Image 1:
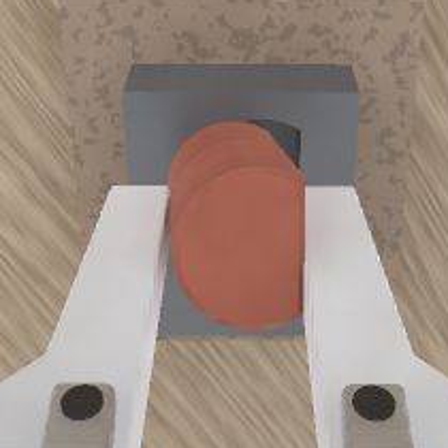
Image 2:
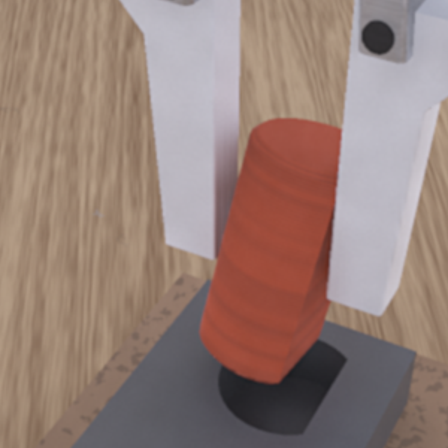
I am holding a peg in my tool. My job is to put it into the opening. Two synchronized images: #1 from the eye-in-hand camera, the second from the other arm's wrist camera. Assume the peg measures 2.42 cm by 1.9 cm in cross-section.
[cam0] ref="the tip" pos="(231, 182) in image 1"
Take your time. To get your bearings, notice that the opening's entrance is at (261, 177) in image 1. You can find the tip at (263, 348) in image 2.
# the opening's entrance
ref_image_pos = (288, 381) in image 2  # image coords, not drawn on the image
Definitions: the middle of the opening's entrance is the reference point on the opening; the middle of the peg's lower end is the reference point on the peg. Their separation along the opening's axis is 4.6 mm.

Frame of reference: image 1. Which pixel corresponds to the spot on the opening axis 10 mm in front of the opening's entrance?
(262, 204)

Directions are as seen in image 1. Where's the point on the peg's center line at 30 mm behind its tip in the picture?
(250, 230)

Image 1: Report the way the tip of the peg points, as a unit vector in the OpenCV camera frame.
[-0.10, -0.13, 0.99]

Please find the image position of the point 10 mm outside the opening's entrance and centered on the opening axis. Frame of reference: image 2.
(290, 342)

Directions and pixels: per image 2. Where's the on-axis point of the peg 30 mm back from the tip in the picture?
(308, 200)

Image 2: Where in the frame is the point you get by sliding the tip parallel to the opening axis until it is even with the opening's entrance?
(263, 366)

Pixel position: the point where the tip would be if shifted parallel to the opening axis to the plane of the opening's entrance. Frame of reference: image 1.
(231, 171)

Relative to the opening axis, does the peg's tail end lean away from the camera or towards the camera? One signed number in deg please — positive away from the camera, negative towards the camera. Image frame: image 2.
+13

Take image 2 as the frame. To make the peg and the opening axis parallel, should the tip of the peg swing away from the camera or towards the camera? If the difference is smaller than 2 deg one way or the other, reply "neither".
away

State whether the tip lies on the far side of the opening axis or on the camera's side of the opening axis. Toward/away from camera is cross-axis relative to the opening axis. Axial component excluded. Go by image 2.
far side

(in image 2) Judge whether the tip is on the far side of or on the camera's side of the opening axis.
far side

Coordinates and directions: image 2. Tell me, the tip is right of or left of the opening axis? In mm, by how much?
left, 4.7 mm

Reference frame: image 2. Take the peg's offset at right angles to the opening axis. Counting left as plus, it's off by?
4.7 mm

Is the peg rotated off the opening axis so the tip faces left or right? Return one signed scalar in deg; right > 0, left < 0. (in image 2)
-12

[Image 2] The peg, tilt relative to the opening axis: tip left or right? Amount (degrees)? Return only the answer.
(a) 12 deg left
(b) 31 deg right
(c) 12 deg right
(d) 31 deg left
a
